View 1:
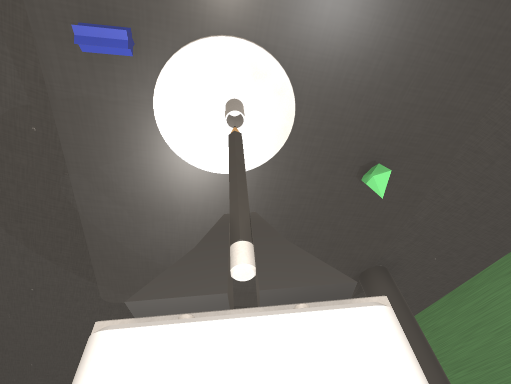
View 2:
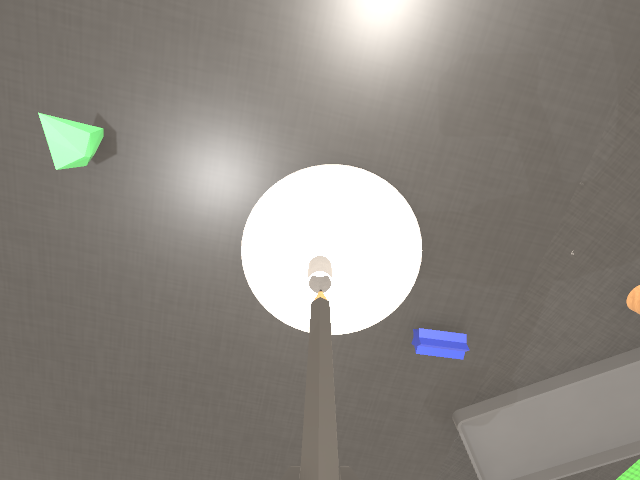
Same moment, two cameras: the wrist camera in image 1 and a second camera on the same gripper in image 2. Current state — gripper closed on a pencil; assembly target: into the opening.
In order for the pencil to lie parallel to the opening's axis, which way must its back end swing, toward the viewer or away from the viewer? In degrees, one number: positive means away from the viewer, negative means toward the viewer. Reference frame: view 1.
-0.1
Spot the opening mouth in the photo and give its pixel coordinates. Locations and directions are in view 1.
(235, 120)
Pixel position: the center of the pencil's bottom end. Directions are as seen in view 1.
(234, 126)
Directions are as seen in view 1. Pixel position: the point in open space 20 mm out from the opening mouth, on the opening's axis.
(235, 131)
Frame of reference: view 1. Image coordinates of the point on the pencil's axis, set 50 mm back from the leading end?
(236, 160)
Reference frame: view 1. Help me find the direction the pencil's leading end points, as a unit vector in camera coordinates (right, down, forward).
[-0.08, -0.61, 0.79]
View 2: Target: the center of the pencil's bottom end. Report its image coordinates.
(320, 290)
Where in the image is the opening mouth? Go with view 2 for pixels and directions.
(320, 283)
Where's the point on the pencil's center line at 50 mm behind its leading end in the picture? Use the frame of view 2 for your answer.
(320, 345)
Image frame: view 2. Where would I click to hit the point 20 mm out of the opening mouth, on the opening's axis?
(319, 299)
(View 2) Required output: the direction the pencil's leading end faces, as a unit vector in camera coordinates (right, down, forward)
[0.00, -0.29, 0.96]
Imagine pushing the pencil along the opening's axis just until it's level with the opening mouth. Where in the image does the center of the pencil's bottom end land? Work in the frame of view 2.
(320, 282)
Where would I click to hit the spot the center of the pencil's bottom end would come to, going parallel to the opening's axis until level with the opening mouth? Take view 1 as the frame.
(234, 121)
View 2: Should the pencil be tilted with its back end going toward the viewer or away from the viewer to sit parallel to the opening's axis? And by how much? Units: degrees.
Away, 0.2°
